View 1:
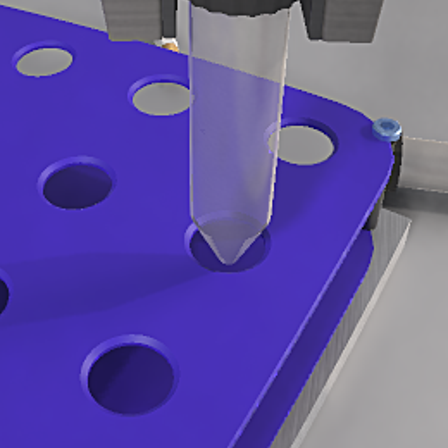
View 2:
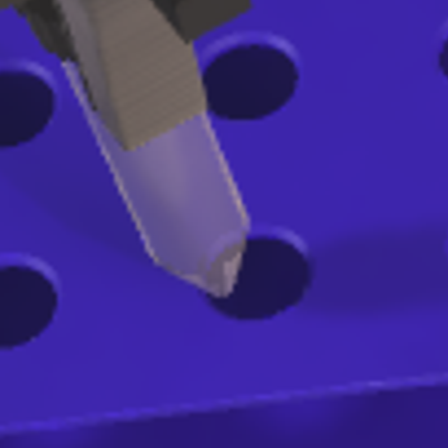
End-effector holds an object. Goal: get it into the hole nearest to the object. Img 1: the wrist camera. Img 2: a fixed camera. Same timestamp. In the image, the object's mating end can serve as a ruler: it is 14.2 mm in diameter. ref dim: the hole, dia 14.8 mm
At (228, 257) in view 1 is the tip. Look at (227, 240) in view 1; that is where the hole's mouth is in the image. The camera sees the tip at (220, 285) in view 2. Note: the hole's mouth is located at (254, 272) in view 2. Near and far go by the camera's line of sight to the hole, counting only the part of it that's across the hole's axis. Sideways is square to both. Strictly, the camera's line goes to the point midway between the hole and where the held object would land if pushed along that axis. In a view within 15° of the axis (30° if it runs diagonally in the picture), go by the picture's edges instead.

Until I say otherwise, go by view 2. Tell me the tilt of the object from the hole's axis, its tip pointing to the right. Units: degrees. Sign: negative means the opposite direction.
2.8
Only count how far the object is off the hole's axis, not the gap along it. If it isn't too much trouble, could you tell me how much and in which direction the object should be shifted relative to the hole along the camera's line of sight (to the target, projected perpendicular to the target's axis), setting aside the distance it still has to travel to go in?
1 mm away from the camera
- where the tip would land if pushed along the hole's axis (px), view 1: (228, 261)
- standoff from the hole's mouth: 1 mm
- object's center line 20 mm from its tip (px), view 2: (183, 199)
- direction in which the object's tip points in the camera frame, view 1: [0.02, 0.60, 0.80]
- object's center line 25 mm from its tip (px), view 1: (233, 159)
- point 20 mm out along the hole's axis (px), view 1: (230, 162)
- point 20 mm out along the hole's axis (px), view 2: (225, 181)
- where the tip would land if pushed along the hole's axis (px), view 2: (222, 291)
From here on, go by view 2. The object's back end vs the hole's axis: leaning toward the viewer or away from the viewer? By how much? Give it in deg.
1.0° toward
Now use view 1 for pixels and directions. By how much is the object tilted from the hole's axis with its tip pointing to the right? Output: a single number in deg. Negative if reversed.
-0.3
